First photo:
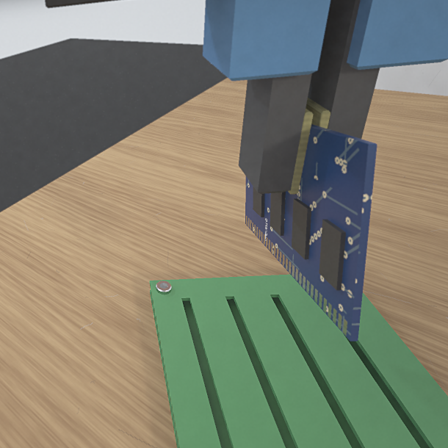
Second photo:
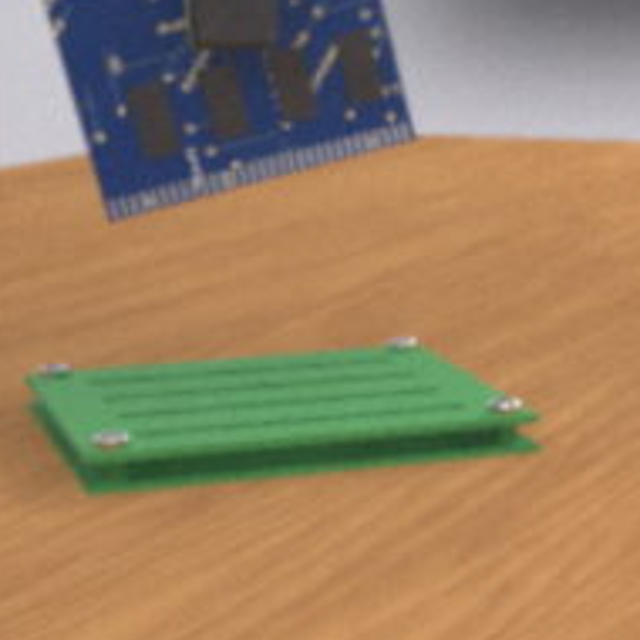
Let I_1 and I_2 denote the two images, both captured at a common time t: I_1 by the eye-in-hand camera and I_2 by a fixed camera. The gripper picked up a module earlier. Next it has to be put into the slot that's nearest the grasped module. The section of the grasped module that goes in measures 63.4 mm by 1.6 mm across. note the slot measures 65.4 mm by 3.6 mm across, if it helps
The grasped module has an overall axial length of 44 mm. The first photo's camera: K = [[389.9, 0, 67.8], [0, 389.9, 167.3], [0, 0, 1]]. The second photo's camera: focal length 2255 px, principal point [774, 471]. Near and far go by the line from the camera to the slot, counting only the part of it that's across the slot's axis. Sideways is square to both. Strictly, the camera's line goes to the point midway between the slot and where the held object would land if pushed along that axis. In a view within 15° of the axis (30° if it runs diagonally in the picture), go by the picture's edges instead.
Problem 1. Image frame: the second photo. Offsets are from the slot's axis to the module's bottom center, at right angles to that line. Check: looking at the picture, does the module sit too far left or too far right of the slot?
Too far left
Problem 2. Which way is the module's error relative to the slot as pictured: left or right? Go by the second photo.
Left
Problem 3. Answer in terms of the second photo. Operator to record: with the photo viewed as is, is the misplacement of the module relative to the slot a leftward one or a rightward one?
Leftward
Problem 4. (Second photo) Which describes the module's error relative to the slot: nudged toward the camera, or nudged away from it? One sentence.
It's nudged away from the camera.
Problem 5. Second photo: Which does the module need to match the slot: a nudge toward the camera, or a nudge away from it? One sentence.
It needs a nudge toward the camera.
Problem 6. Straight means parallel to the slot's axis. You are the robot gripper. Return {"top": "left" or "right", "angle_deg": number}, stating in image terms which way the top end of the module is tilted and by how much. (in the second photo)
{"top": "left", "angle_deg": 12}
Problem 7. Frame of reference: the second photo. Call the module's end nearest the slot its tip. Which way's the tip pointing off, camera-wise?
Away from the camera.
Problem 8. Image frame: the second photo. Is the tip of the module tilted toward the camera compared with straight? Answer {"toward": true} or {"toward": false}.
{"toward": false}
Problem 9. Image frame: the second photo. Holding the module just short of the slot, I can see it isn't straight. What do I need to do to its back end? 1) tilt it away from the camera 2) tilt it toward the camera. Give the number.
1
